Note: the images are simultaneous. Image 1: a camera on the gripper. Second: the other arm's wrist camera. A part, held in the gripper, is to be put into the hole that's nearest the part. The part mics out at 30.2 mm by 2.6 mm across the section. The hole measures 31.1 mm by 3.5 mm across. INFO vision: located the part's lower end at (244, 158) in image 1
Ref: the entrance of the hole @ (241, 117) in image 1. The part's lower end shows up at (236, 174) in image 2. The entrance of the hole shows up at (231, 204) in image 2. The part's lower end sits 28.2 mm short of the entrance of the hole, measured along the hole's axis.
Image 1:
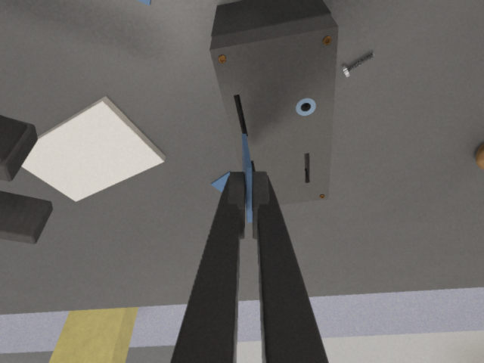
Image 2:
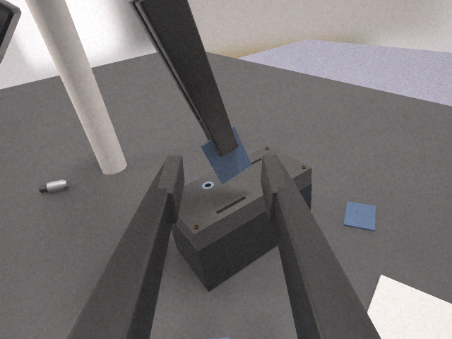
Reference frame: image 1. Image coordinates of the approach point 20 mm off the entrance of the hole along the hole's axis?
(241, 136)

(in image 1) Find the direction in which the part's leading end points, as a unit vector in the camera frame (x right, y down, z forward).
[-0.07, -0.52, 0.85]

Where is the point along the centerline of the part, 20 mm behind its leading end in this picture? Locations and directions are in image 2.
(227, 156)

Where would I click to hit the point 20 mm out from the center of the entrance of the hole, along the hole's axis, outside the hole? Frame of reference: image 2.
(228, 186)

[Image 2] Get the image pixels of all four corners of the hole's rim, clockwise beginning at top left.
(215, 212), (244, 196), (246, 198), (217, 214)

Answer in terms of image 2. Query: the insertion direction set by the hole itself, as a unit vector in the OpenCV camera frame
[0.13, 0.84, 0.53]

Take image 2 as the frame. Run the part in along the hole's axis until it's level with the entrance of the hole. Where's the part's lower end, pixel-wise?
(239, 200)

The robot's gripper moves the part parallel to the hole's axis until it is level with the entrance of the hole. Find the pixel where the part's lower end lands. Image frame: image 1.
(244, 129)

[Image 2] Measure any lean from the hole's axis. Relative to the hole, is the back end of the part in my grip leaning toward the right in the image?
No

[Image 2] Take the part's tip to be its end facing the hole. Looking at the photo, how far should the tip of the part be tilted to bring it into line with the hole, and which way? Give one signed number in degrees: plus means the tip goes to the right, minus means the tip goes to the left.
-15.7°

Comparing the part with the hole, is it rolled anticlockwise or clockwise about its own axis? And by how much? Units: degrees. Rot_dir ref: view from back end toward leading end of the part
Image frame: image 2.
Clockwise, 9.4 deg

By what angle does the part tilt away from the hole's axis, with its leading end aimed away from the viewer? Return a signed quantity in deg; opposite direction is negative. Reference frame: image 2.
+2.8

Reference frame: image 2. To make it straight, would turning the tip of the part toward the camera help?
Yes

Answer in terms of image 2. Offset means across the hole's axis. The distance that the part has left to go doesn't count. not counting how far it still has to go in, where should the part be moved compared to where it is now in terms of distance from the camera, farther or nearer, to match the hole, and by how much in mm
nearer, 4.9 mm

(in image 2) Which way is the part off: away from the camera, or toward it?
away
